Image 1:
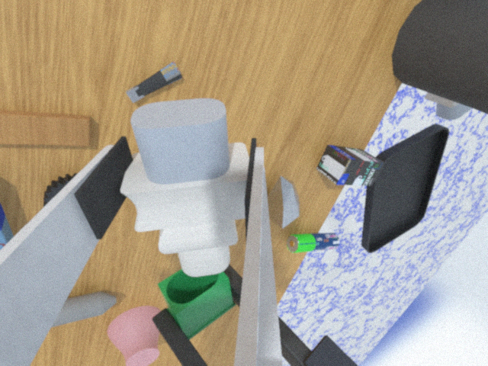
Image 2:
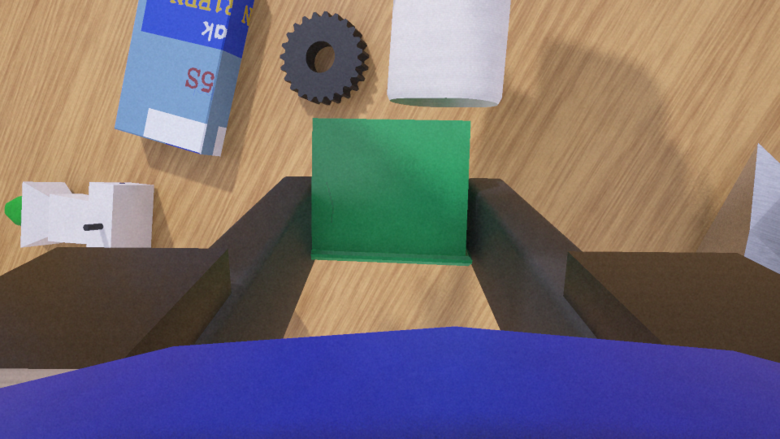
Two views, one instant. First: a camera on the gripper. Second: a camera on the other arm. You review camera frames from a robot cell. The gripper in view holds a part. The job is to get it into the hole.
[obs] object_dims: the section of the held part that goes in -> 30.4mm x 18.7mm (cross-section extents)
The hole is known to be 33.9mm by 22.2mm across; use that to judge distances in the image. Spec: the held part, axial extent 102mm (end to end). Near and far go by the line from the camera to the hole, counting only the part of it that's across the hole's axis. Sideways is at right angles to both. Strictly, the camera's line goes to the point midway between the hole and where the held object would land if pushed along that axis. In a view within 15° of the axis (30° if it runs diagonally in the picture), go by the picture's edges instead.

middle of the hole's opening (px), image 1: x=192, y=281
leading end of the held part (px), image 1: x=206, y=263
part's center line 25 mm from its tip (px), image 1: x=201, y=236
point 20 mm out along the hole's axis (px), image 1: x=186, y=262
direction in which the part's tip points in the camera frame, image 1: [0.03, 0.78, 0.62]
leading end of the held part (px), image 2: x=442, y=102
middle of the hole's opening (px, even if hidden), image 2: x=394, y=123
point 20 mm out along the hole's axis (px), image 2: x=396, y=42
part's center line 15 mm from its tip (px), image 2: x=447, y=42
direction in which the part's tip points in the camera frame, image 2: [-0.07, 0.99, 0.11]
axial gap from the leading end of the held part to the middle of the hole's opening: 5.6 mm
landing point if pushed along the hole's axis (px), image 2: x=441, y=125
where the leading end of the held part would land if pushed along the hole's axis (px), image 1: x=207, y=268
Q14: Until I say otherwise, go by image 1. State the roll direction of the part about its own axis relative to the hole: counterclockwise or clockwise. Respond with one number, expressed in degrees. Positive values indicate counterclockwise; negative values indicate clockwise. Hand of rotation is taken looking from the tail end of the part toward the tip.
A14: -28.4
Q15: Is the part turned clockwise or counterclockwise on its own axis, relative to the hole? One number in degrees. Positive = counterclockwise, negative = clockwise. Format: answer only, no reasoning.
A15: -28.4
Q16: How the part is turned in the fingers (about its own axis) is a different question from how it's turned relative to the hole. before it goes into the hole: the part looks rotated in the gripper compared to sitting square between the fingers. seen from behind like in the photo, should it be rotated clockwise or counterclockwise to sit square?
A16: clockwise
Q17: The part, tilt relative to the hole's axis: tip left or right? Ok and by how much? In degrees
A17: 2.6° left
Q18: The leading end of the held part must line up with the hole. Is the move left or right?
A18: left
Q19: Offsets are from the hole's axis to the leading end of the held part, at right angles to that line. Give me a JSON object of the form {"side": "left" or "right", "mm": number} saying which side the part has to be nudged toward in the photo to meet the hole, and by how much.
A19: {"side": "left", "mm": 10.7}
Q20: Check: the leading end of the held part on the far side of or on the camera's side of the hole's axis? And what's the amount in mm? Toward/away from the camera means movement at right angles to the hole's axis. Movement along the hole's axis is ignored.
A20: 5.4 mm to the far side
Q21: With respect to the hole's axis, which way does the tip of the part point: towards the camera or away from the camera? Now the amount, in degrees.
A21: 0.7° towards
